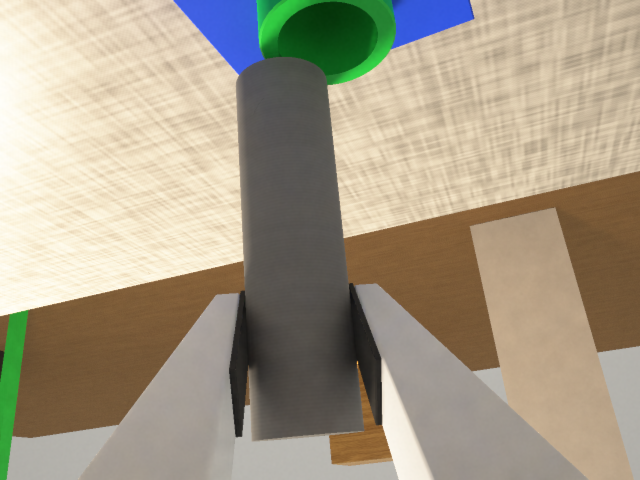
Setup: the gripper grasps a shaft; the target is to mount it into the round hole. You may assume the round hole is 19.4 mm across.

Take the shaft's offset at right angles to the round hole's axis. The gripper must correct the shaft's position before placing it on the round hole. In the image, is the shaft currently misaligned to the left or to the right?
To the left
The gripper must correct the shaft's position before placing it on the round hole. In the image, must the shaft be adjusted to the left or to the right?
To the right
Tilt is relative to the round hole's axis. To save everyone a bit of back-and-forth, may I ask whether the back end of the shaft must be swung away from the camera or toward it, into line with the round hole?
Toward
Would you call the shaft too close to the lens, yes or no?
No
